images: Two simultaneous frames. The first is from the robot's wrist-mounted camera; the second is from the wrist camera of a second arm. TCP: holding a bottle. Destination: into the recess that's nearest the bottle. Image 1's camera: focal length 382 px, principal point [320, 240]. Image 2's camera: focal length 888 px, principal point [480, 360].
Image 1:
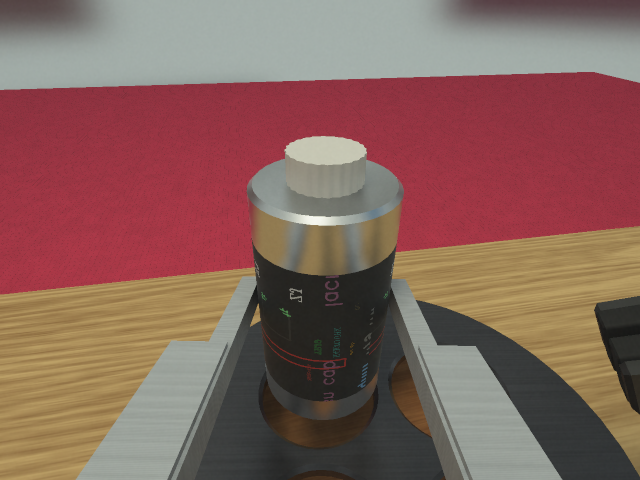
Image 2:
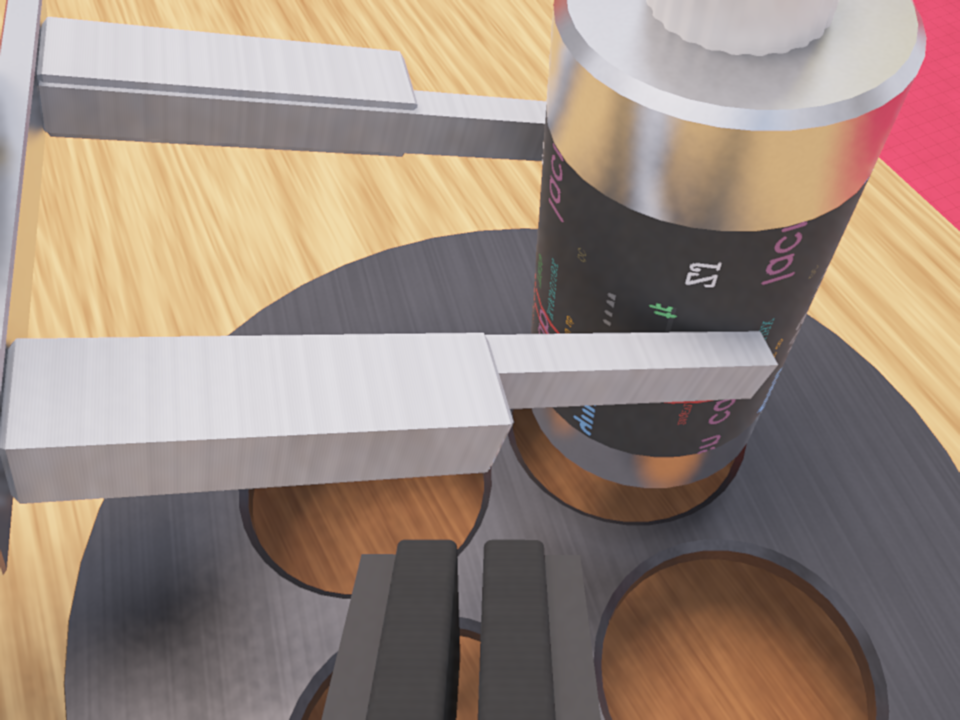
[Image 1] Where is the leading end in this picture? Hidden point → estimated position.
[322, 370]
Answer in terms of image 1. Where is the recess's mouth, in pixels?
[318, 389]
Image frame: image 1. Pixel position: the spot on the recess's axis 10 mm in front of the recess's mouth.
[318, 377]
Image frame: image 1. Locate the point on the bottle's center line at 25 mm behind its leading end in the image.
[322, 337]
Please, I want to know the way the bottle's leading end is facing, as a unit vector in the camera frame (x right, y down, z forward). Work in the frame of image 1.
[-0.01, 0.83, 0.55]
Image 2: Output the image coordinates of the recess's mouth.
[625, 415]
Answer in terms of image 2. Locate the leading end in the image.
[640, 390]
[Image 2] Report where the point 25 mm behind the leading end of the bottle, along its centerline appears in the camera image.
[655, 331]
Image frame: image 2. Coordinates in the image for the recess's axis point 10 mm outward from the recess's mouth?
[630, 394]
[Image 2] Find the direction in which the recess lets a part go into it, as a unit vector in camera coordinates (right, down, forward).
[0.00, 0.59, 0.81]
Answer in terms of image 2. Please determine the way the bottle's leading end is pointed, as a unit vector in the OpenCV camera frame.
[0.00, 0.59, 0.81]
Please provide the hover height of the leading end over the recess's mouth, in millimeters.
14.0
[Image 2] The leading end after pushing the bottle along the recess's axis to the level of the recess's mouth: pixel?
[633, 420]
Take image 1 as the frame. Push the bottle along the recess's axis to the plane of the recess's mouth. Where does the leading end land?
[321, 386]
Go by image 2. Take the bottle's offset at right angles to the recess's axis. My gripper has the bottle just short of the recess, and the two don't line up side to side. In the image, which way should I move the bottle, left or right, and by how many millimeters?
Left, 2.5 mm
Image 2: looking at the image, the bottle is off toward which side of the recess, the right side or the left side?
the right side
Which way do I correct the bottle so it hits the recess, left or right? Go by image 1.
left
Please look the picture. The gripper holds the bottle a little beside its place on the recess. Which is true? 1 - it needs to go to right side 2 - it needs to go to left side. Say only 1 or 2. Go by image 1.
2
